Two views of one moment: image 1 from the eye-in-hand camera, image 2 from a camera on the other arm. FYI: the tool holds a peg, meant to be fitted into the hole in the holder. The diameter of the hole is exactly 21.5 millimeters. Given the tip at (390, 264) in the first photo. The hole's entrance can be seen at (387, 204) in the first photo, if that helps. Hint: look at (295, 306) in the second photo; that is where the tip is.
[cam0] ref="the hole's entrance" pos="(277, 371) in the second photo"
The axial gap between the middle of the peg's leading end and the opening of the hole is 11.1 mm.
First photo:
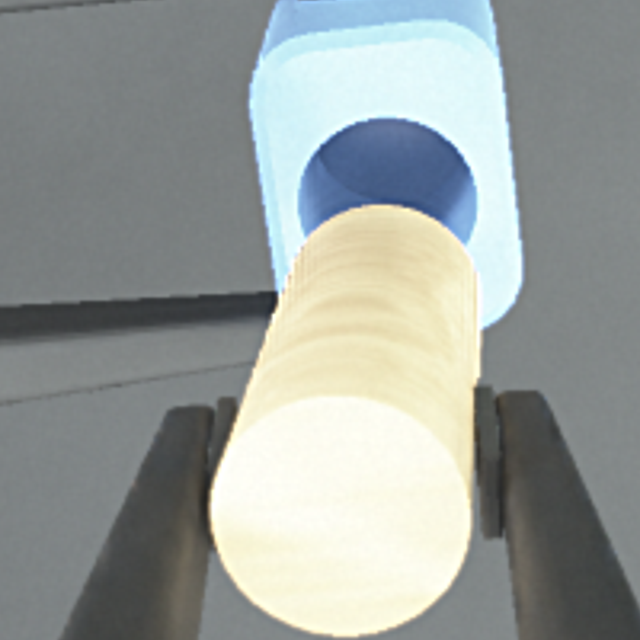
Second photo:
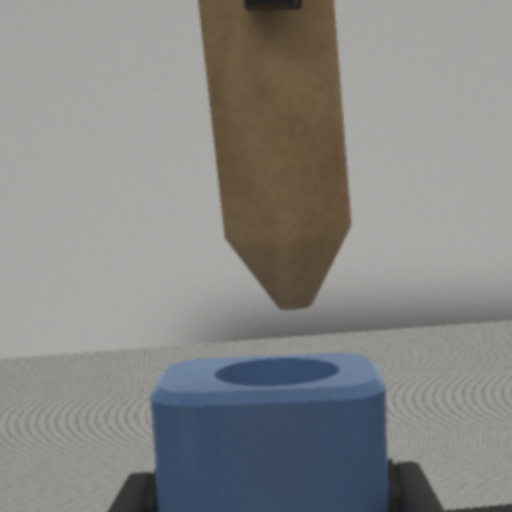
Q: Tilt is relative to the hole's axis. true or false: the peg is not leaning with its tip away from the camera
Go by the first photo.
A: false

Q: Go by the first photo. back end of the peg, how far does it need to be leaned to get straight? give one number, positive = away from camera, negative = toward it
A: +3°

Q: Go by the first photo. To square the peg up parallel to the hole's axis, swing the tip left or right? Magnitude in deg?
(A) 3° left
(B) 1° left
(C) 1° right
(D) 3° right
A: A

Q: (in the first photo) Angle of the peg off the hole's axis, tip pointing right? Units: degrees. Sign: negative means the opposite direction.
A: 3

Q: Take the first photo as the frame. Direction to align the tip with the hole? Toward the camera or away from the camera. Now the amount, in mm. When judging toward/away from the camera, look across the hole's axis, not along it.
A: toward, 3.5 mm

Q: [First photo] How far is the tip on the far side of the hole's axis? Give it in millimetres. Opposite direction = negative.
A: 3.5
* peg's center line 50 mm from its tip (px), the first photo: (357, 428)
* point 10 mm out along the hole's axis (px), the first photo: (386, 231)
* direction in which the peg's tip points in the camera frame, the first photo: [0.06, -0.28, 0.96]
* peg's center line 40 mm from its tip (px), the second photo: (271, 58)
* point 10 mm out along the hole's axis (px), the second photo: (274, 313)
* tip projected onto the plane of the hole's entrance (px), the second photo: (297, 370)
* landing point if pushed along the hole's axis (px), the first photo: (391, 232)

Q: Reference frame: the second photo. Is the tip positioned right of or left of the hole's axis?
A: right

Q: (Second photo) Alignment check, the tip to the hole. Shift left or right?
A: left
